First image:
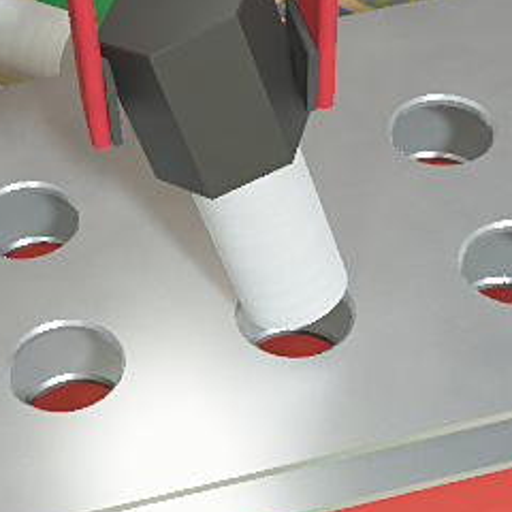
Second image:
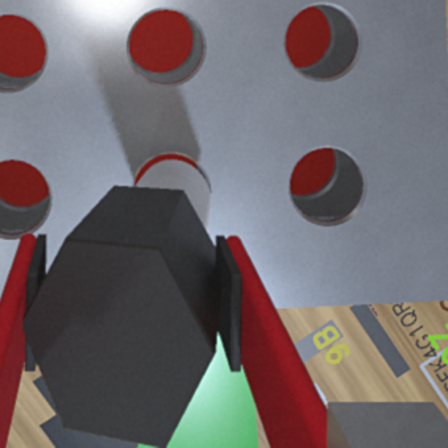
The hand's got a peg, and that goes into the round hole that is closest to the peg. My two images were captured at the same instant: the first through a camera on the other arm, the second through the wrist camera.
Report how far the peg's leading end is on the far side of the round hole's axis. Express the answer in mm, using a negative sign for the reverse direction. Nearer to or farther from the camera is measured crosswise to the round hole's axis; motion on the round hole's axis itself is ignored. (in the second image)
-0.9
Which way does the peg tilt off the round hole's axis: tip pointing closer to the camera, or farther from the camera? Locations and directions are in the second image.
Farther
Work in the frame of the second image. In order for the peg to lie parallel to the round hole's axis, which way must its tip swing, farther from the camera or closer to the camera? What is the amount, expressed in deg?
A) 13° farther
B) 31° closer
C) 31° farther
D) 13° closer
D
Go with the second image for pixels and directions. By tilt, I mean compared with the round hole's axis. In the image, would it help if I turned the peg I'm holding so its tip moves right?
No
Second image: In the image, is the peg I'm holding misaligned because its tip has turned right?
Yes
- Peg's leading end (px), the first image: (295, 290)
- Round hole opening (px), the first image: (295, 312)
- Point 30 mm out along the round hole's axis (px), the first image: (296, 225)
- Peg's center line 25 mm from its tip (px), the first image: (264, 215)
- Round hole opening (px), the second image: (171, 192)
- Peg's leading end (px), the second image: (174, 198)
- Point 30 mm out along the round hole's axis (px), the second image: (184, 237)
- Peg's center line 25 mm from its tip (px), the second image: (163, 223)
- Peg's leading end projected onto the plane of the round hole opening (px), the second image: (171, 189)
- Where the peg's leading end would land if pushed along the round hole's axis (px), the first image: (295, 309)
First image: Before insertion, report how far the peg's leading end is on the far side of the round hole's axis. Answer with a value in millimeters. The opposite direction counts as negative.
1.0
